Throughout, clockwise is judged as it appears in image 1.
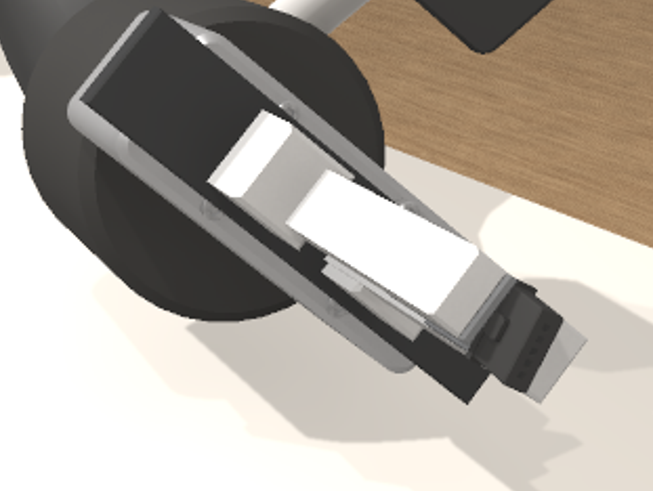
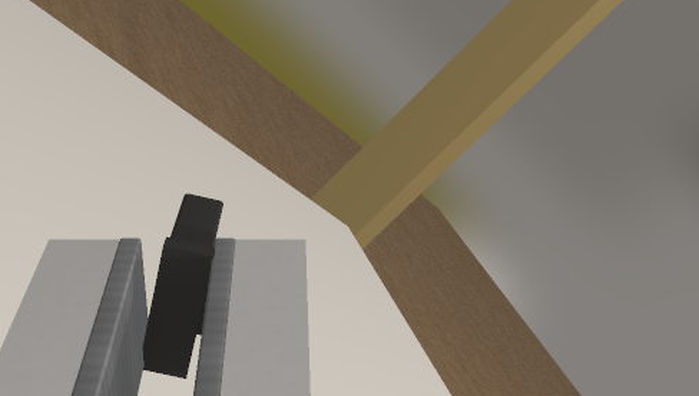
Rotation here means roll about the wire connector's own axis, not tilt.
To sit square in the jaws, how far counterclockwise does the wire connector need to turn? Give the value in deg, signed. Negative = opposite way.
-13
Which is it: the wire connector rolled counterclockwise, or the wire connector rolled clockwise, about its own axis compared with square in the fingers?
Counterclockwise
